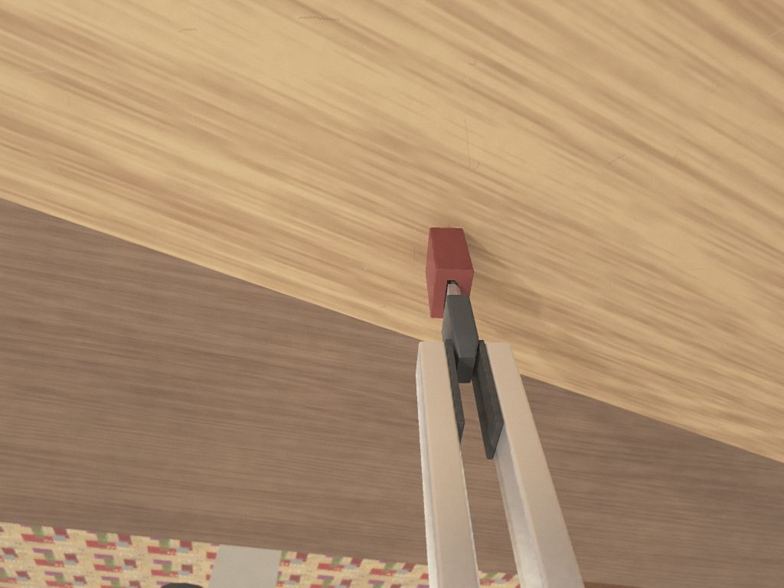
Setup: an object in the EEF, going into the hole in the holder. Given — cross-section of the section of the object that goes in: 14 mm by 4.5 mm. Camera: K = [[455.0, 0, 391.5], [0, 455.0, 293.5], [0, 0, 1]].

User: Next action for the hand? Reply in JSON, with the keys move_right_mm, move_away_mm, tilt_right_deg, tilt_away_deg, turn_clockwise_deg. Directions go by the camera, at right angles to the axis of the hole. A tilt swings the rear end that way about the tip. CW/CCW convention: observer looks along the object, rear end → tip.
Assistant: {"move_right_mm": 0.0, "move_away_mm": 0.0, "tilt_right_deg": 0, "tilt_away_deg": 0, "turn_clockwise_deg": 0}
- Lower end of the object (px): [452, 298]
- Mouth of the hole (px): [451, 295]
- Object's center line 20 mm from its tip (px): [458, 335]
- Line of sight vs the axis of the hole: 39°
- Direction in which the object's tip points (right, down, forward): [-0.01, -0.61, 0.79]
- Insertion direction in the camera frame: [-0.01, -0.62, 0.79]
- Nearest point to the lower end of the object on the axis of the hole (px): [452, 298]
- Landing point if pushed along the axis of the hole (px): [451, 295]
